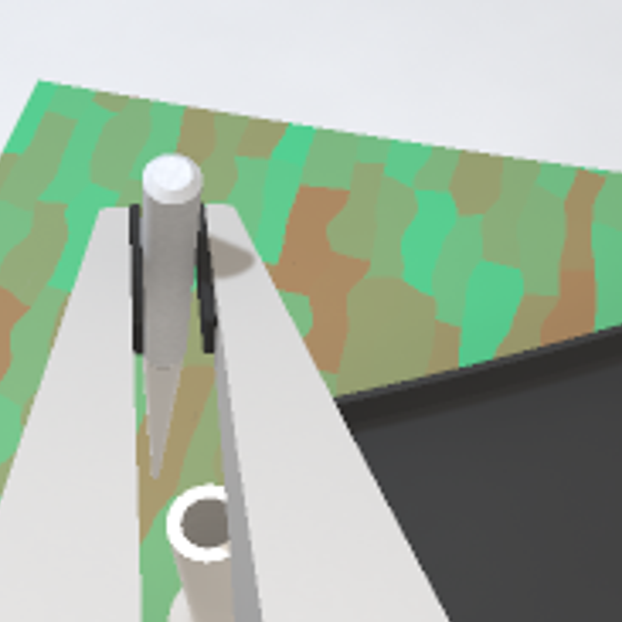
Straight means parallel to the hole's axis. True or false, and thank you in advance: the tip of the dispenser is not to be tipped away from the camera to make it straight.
True
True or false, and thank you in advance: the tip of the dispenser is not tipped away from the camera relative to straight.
False
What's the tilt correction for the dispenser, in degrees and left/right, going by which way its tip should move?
6° right
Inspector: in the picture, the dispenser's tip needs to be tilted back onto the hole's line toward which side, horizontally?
Right
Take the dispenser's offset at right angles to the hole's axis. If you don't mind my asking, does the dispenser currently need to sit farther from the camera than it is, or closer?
closer
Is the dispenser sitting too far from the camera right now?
Yes
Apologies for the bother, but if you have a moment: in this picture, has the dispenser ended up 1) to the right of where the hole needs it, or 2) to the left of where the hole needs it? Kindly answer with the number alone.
2
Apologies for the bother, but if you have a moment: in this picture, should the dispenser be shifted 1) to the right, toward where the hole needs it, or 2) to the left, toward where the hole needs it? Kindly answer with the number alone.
1
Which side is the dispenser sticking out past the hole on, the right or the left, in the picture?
left
